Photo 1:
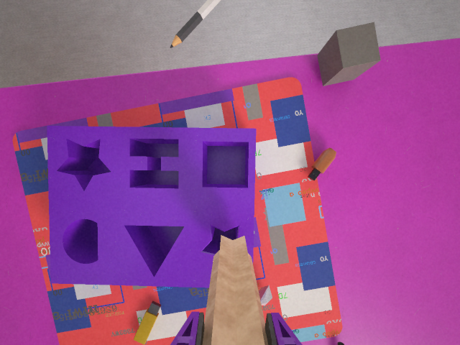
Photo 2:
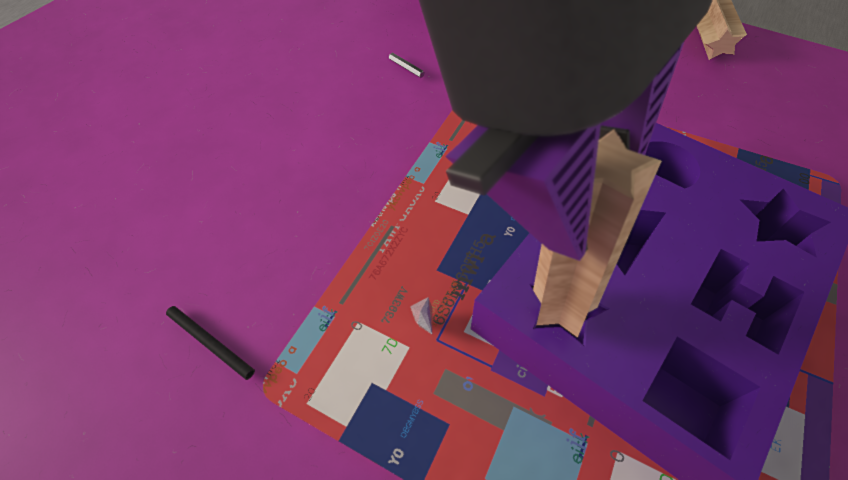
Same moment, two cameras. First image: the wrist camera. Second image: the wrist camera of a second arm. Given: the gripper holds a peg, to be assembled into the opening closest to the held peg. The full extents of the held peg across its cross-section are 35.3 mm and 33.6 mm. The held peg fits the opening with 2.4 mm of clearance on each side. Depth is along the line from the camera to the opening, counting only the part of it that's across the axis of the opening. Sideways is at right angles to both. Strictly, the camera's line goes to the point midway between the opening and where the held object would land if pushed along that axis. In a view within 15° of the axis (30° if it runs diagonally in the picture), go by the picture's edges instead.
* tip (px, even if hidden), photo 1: [232, 250]
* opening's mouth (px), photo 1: [224, 244]
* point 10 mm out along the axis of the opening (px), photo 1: [223, 248]
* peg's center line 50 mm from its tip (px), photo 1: [233, 284]
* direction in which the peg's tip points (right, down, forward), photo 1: [0.01, -0.13, 0.99]
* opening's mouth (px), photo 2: [566, 306]
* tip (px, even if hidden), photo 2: [562, 308]
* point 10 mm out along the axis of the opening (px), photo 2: [570, 299]
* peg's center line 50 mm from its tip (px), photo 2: [577, 258]
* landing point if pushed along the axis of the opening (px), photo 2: [557, 316]
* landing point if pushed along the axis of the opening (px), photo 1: [232, 245]
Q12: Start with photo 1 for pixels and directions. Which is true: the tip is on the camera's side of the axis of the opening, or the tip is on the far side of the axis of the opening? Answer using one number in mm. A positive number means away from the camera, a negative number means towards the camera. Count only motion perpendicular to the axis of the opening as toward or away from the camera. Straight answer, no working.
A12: +0.5
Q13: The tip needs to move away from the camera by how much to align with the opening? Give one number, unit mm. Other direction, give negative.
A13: -0.5
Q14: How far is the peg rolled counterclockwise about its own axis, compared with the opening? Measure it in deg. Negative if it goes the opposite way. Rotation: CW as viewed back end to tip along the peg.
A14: 0
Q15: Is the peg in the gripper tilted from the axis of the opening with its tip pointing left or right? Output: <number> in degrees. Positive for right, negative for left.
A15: -1
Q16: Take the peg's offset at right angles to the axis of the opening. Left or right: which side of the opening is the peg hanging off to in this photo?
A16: right
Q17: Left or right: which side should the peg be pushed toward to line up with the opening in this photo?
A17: left
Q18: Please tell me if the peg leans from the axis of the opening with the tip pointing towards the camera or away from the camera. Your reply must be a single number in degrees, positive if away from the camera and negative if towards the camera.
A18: -5
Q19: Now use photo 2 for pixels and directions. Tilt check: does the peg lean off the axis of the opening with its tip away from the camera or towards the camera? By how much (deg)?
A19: 0 deg
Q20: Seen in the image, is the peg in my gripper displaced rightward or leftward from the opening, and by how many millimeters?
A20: Leftward, 1.4 mm
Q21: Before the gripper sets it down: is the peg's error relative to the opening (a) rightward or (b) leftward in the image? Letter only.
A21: b
